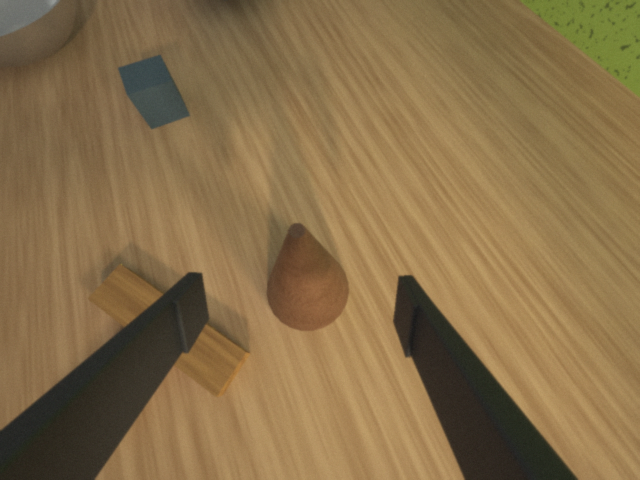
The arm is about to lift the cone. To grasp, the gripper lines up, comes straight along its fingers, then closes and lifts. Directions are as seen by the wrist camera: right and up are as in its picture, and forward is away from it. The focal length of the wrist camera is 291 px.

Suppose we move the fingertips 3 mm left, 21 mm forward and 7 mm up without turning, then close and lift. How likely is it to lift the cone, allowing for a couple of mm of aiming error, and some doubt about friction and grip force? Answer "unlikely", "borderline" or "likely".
borderline

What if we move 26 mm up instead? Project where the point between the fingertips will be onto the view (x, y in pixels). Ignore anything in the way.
(300, 238)

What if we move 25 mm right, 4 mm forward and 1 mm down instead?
(357, 298)

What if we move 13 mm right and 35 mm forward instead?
(328, 285)

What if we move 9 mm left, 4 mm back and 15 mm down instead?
(278, 335)

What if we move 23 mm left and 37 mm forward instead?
(264, 284)

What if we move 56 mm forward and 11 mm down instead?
(306, 297)

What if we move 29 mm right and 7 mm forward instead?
(363, 294)

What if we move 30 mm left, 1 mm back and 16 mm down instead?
(230, 334)
